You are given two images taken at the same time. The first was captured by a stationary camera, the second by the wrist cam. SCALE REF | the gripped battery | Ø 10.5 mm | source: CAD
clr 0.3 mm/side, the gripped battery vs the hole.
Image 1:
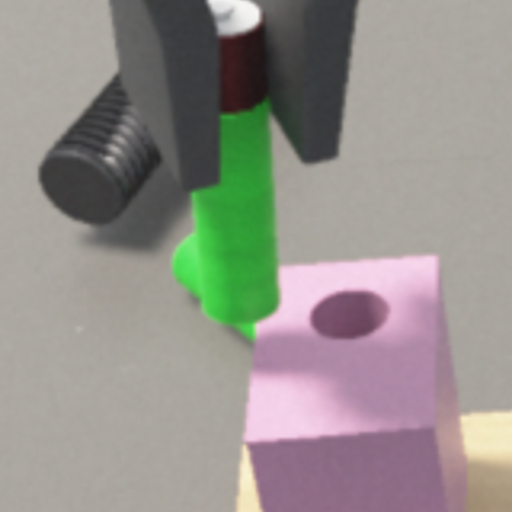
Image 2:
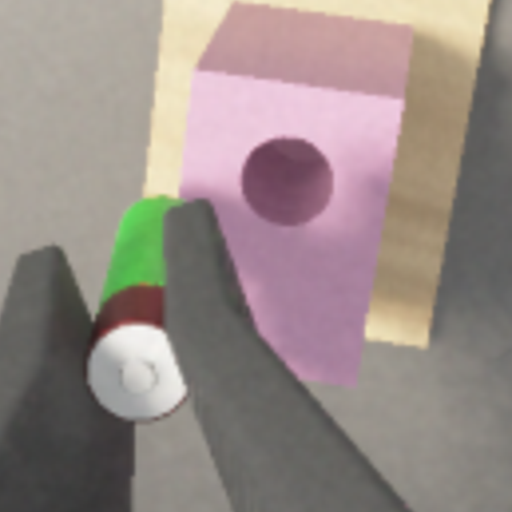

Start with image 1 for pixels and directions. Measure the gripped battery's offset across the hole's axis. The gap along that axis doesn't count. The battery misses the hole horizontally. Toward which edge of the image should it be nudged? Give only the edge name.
right

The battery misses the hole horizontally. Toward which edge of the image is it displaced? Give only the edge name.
left

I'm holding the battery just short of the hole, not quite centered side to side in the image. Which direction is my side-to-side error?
Leftward.

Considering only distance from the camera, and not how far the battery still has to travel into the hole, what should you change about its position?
Move it farther from the camera

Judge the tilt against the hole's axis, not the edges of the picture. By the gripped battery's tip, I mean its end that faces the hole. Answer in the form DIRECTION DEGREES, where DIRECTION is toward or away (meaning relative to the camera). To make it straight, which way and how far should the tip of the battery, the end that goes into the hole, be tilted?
away 2.3

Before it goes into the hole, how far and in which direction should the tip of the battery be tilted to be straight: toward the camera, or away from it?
2.3° away from the camera

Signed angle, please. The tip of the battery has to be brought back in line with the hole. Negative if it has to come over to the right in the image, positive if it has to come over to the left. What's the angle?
-6.2°
